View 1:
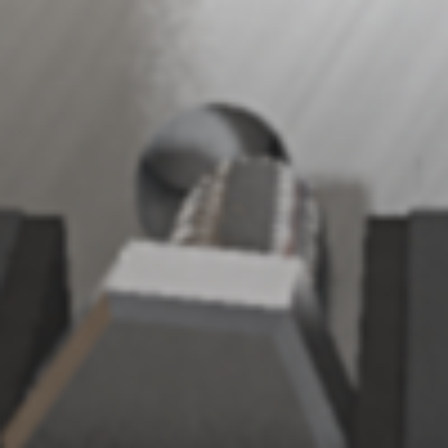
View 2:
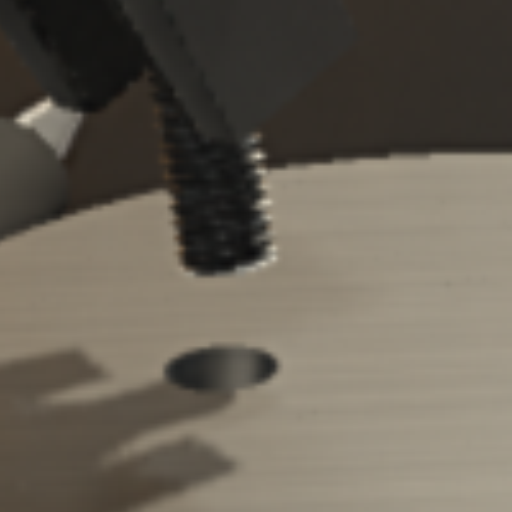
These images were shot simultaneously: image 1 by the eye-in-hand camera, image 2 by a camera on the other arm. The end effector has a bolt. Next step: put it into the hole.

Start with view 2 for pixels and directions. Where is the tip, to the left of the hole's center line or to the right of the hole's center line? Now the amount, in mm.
Right, 1.1 mm

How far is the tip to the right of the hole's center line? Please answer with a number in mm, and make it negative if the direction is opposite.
1.1

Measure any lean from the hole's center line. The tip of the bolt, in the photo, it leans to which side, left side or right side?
right

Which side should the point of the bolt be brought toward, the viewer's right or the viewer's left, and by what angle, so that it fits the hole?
The viewer's left, 5°

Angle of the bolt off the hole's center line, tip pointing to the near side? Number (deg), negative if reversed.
7

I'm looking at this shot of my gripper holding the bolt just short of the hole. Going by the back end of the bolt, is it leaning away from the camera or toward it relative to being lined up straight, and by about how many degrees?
Away from the camera, 7°

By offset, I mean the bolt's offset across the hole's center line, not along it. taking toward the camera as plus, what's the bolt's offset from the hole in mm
+1.5 mm

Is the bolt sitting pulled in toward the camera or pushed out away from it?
Pulled in toward the camera, 1.5 mm.
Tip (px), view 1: x=253, y=229
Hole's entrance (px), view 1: x=213, y=185
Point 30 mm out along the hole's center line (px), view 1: x=235, y=373
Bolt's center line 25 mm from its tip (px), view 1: x=193, y=419
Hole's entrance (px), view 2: x=221, y=368
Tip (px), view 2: x=228, y=263
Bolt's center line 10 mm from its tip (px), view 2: x=209, y=140
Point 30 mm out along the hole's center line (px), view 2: x=199, y=8
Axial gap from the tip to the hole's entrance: 9.5 mm
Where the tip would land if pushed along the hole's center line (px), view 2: x=235, y=374
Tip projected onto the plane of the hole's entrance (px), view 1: x=245, y=182

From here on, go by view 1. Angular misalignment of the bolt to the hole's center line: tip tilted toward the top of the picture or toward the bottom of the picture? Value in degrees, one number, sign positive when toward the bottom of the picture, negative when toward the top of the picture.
-1
